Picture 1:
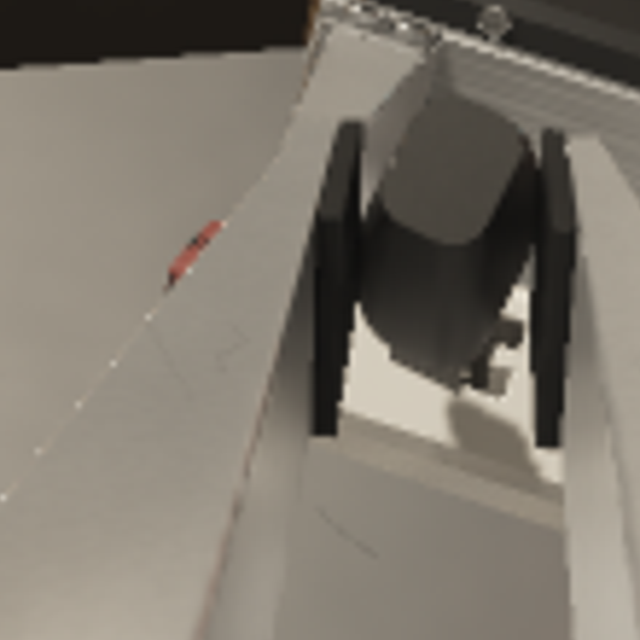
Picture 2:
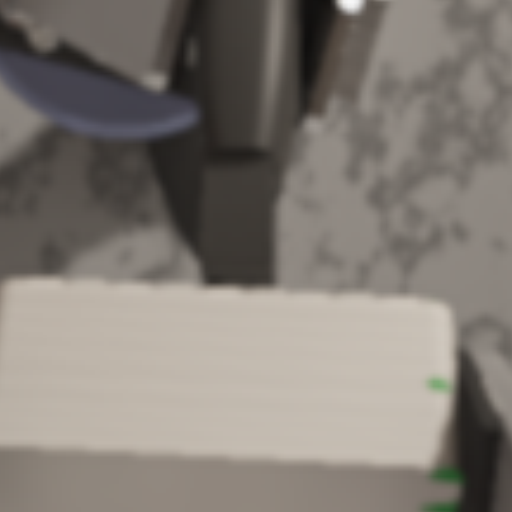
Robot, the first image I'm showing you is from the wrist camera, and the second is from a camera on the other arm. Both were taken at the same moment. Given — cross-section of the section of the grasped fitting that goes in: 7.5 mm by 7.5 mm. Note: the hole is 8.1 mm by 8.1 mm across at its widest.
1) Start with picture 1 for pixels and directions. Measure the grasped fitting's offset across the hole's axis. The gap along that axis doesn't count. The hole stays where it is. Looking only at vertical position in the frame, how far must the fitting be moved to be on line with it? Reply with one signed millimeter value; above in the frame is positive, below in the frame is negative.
+1.3 mm

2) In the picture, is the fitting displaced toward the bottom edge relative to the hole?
Yes

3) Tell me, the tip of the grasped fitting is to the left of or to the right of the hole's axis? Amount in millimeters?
left, 3.8 mm

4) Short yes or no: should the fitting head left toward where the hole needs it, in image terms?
No

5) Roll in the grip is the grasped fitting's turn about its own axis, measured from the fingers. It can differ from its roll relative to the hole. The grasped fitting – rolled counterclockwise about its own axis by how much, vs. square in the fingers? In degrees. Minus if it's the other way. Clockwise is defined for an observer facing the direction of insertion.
-23

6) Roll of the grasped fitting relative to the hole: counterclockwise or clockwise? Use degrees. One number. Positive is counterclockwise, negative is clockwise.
-7

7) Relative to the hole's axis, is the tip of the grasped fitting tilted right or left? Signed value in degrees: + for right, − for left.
0

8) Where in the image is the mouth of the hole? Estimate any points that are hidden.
(478, 348)

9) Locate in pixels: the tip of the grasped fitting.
(441, 345)

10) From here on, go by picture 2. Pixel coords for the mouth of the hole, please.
(204, 330)

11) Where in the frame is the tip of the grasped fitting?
(237, 288)

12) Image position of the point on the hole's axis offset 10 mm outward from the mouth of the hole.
(208, 255)

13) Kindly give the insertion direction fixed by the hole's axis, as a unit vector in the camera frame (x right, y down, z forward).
[-0.02, 0.79, -0.61]

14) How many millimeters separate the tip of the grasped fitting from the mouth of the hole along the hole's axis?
7.8 mm

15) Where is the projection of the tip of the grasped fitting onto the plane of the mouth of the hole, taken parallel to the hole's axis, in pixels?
(235, 347)

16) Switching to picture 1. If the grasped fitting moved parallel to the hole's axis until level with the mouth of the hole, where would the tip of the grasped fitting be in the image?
(440, 360)
